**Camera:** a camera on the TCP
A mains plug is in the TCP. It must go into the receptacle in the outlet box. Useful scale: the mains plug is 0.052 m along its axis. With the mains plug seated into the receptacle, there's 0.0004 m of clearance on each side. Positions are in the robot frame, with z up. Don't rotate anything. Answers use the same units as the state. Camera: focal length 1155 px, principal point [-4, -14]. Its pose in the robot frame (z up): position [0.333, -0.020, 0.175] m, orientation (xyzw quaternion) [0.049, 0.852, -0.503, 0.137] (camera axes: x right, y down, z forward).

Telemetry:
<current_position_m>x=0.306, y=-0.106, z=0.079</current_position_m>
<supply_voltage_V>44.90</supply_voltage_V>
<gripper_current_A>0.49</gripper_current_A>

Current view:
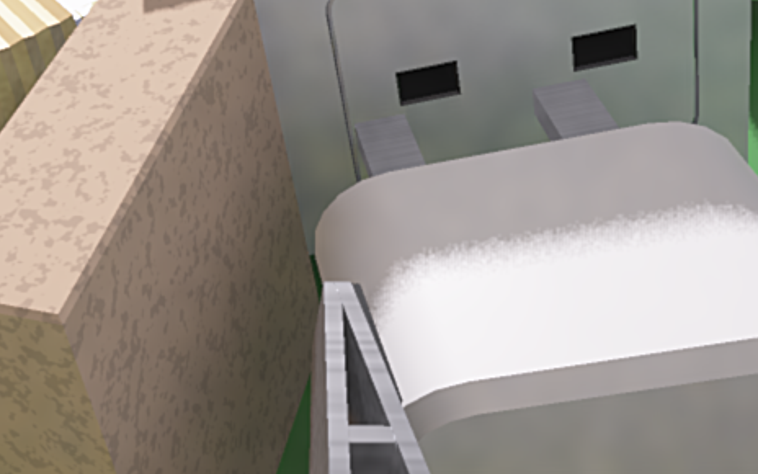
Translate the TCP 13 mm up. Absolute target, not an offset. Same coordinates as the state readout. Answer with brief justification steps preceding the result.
Now at x=0.306, y=-0.106, z=0.079
Move by x=0.000, y=0.000, z=0.013
x: 0.306 + 0.000 = 0.306
y: -0.106 + 0.000 = -0.106
z: 0.079 + 0.013 = 0.092
So: x=0.306, y=-0.106, z=0.092
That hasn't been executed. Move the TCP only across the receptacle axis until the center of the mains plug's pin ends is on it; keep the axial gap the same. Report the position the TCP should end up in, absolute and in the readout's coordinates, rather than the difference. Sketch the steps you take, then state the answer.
Now at x=0.306, y=-0.106, z=0.079
Move by x=-0.008, y=0.000, z=0.002
x: 0.306 - 0.008 = 0.298
y: -0.106 + 0.000 = -0.106
z: 0.079 + 0.002 = 0.081
So: x=0.298, y=-0.106, z=0.081
